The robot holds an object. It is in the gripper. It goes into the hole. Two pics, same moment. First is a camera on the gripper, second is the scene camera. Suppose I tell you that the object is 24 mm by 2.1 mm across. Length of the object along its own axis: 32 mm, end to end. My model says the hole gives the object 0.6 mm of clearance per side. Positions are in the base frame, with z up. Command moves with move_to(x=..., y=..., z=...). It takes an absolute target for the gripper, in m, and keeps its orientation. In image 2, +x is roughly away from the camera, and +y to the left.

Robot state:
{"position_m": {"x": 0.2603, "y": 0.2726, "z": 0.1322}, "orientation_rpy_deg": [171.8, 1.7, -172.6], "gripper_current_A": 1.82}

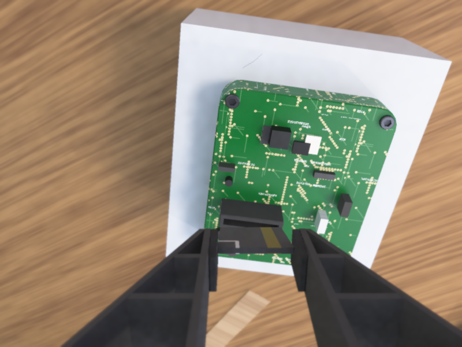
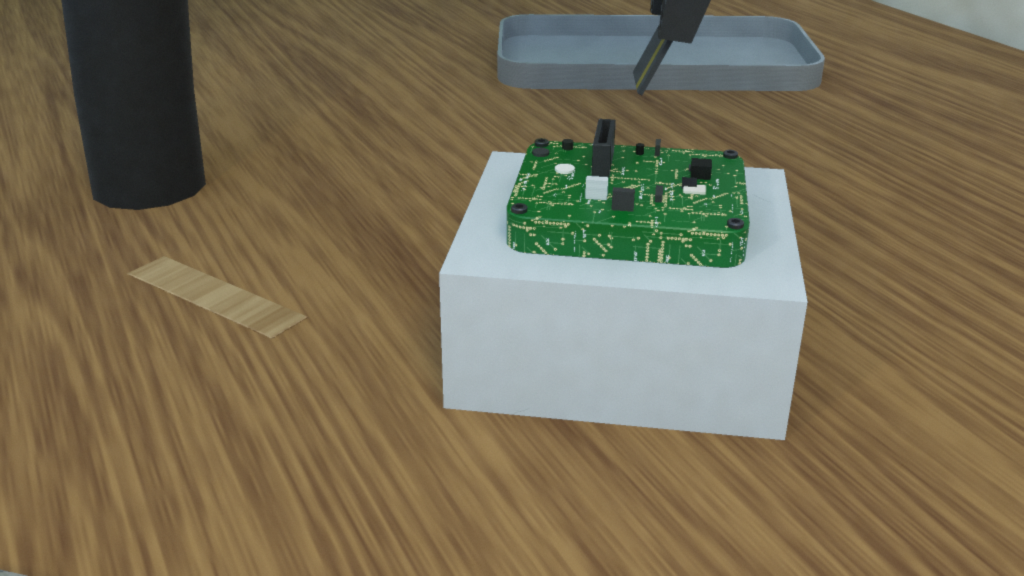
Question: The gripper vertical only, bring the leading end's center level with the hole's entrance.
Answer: move_to(x=0.2603, y=0.2726, z=0.1123)
